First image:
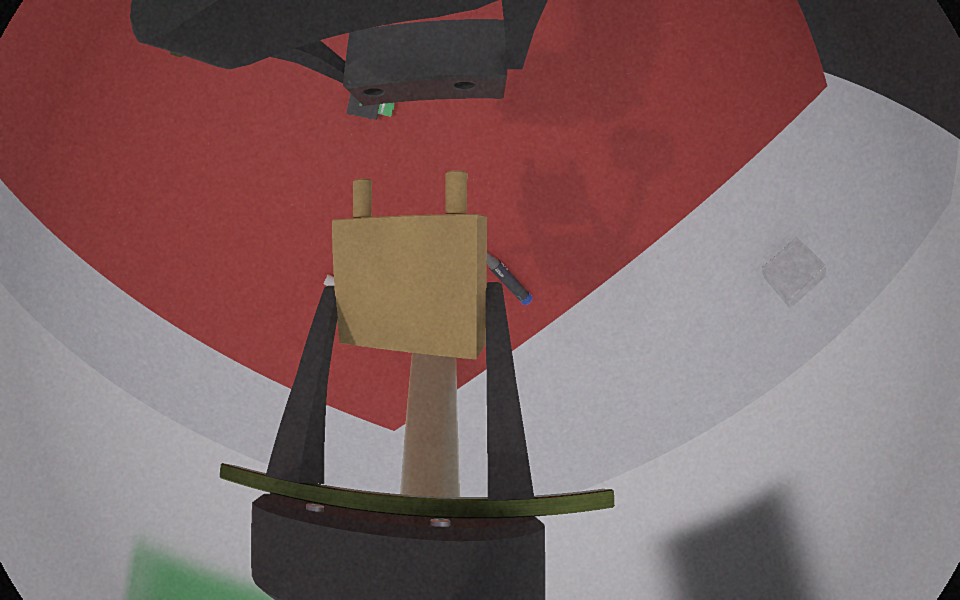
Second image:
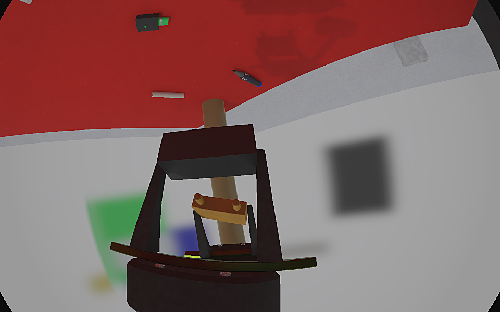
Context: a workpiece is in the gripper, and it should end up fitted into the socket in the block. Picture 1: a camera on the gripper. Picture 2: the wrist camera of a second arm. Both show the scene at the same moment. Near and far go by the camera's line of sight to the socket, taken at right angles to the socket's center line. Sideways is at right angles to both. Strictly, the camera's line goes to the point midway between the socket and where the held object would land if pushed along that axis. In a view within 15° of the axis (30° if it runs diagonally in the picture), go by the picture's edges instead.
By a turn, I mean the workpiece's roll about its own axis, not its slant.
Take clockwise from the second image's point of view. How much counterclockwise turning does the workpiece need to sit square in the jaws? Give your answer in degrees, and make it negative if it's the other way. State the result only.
13
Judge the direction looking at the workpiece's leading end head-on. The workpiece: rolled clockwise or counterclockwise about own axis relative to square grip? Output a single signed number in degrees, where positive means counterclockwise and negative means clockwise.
-13
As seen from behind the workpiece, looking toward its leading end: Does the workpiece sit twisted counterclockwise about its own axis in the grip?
yes
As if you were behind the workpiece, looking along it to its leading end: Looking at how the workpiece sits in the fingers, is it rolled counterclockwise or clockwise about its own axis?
counterclockwise
